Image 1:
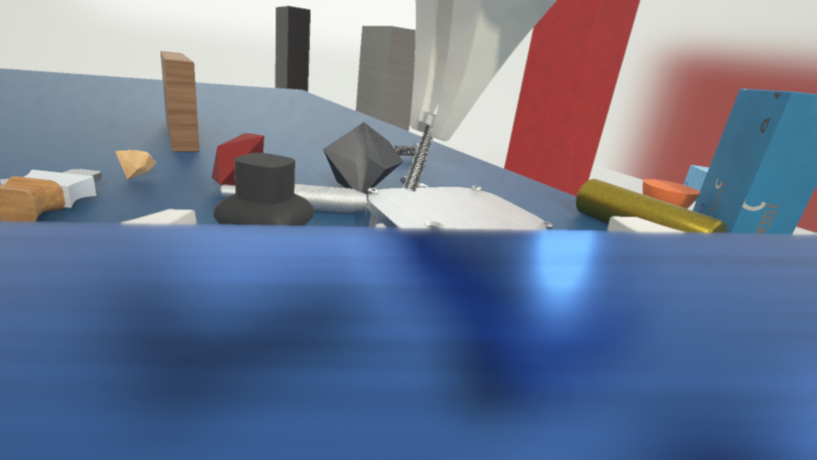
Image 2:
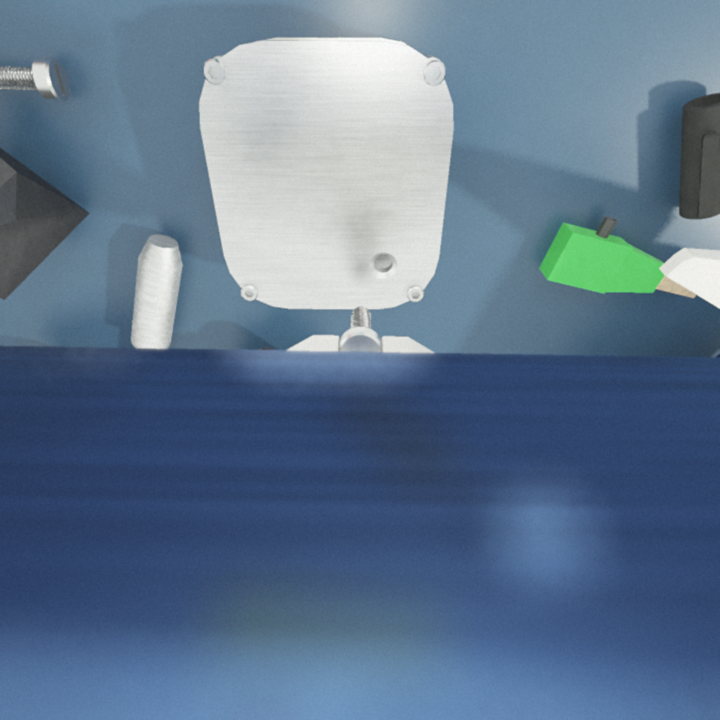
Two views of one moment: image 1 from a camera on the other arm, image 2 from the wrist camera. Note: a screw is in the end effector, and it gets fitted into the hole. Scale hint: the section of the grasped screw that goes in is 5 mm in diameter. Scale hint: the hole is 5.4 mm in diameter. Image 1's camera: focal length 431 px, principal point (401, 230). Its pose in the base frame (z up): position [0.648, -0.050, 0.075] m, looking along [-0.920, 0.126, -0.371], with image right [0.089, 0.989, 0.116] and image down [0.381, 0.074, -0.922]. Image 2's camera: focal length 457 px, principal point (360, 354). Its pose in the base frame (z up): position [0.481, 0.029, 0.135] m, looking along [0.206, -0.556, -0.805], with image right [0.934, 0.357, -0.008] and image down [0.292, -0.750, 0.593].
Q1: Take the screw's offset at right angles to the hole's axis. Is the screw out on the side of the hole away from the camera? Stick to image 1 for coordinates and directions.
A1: Yes

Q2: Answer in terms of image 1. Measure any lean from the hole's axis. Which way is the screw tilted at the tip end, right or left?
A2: Left

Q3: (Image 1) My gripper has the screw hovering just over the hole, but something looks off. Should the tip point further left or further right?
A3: Further right.

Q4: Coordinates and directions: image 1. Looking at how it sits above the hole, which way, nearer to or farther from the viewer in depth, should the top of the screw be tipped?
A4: Toward the viewer

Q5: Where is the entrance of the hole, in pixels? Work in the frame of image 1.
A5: (433, 225)

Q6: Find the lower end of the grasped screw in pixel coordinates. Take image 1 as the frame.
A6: (409, 189)

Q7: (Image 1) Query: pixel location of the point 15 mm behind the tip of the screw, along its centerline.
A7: (423, 148)

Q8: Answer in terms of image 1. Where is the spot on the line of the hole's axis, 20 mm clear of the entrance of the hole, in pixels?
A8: (442, 170)

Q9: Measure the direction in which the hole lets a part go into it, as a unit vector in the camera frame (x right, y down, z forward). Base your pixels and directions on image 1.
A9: [-0.12, 0.92, 0.37]

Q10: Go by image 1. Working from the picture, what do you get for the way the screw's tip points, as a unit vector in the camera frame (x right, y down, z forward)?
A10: [-0.32, 0.91, 0.26]

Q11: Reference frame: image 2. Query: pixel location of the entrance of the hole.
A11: (383, 265)

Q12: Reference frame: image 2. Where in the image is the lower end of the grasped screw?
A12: (360, 314)

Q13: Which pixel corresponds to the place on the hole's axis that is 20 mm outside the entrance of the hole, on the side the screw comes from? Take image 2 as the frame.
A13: (386, 302)

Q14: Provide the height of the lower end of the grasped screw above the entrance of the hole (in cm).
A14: 1.15

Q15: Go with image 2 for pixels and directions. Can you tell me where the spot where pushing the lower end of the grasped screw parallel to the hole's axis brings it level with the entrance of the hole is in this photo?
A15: (361, 293)

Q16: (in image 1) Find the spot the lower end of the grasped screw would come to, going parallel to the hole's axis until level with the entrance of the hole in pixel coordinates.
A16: (405, 220)

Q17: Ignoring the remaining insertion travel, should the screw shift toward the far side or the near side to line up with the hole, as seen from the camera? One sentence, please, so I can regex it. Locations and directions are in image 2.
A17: It should shift toward the near side.

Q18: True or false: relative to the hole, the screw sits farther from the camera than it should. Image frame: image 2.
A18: True
